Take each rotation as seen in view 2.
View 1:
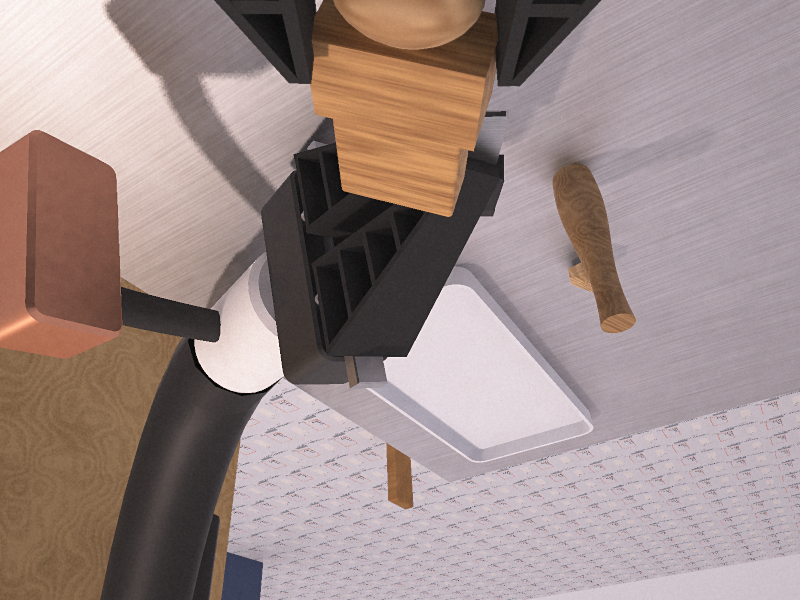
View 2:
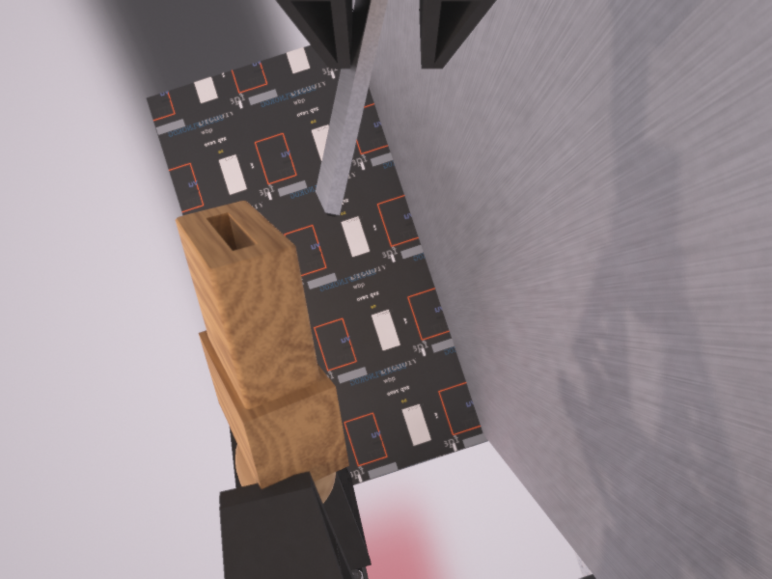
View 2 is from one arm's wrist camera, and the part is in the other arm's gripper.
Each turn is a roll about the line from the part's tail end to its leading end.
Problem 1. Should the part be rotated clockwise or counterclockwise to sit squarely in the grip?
clockwise
